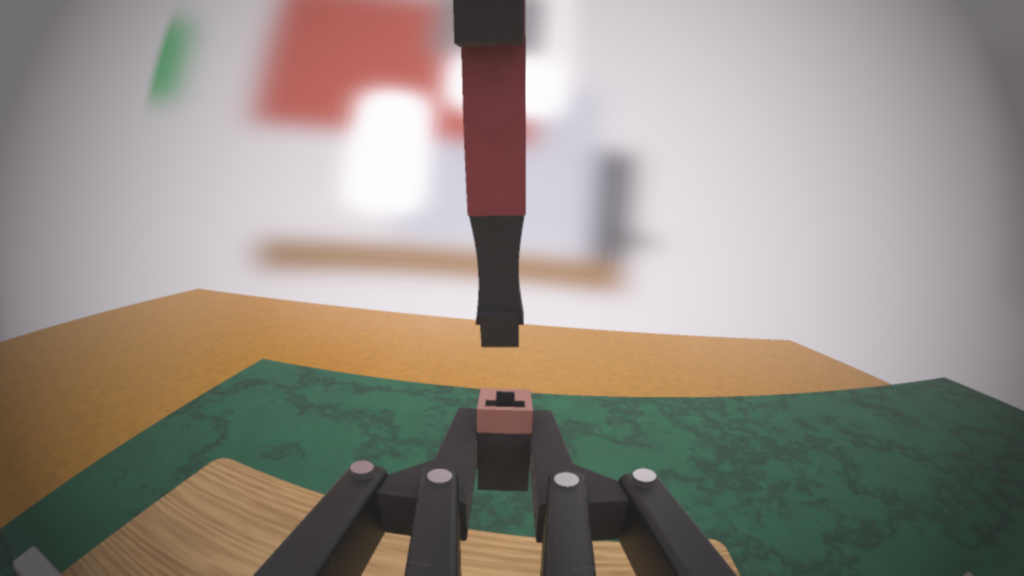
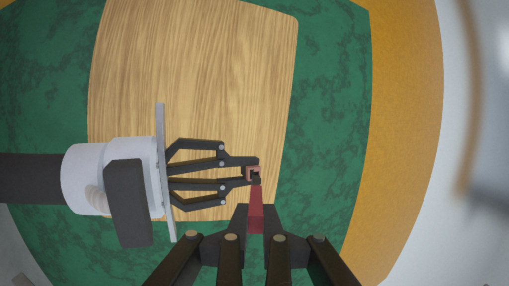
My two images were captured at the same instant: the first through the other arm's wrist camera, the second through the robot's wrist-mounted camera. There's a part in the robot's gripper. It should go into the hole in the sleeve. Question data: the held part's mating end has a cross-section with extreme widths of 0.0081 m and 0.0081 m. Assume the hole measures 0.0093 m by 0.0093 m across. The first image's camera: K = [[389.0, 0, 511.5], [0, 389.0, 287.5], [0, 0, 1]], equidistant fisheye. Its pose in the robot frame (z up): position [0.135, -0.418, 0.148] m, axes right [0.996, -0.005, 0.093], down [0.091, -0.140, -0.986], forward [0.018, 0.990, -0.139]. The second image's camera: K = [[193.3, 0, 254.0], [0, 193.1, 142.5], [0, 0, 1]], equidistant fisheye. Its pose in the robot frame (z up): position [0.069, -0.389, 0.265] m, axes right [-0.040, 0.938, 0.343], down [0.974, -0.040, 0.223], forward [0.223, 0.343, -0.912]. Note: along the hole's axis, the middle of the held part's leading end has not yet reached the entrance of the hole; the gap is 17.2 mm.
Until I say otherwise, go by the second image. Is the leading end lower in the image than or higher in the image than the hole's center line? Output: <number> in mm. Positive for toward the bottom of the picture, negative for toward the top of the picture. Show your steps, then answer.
Leading end at (256, 179), hole at (254, 174)
Gap along the axis ≈ 17.2 mm
Pushed straight in, it lands at (249, 173)
Its miss has a component of 1.5 px toward the top of the picture
Scale that way ≈ 1.01 px/mm
Offset = 1.5 / 1.01 = 1.5 mm
So: -1.5

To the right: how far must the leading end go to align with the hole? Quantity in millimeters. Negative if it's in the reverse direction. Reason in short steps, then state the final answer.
Leading end at (256, 179), hole at (254, 174)
Gap along the axis ≈ 17.2 mm
Pushed straight in, it lands at (249, 173)
Its miss has a component of 4.7 px to the left
Scale that way ≈ 1.02 px/mm
Offset = 4.7 / 1.02 = 4.6 mm
So: 4.6

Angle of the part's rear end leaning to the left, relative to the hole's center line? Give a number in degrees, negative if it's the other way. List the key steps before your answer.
Leading end at (256, 179)
50 mm back along its center line: (255, 204)
If it were straight, that would be at (285, 205)
The difference has a component of 27.7 px to the left
At about 1.51 px/mm, that's 27.7 / 1.51 = 18.3 mm
Its rear end leans asin(18.3 / 50) = 21° that way, so its leading end points to the right
So: 21

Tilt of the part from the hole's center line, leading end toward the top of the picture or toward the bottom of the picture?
Down
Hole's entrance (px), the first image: (505, 398)
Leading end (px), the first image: (500, 336)
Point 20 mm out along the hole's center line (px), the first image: (507, 320)
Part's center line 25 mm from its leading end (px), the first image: (497, 231)
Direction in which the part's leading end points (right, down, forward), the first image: [0.01, 0.87, 0.49]
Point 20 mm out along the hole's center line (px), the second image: (262, 181)
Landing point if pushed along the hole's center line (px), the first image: (499, 406)

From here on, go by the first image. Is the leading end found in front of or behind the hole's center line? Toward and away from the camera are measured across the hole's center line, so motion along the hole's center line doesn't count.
In front

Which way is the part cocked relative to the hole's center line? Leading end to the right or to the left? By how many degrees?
2° right

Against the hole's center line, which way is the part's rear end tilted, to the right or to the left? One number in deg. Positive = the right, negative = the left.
-2
